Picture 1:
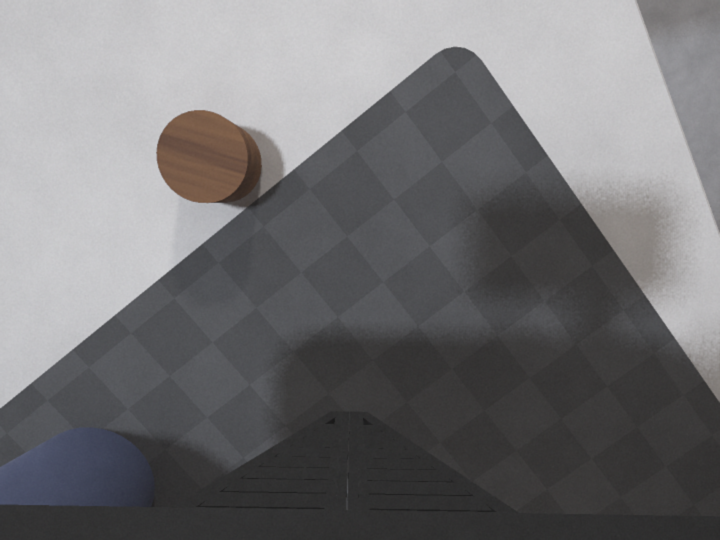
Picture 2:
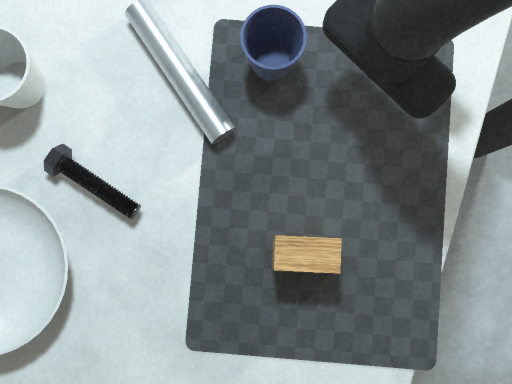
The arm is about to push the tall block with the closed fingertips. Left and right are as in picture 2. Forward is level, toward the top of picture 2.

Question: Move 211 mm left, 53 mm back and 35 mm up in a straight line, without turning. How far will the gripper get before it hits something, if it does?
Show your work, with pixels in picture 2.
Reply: Path of the gripper's tip: (372, 75) to (165, 118)
Height above the table: 48 mm to 83 mm
Nothing is in the way.
Answer: All the way
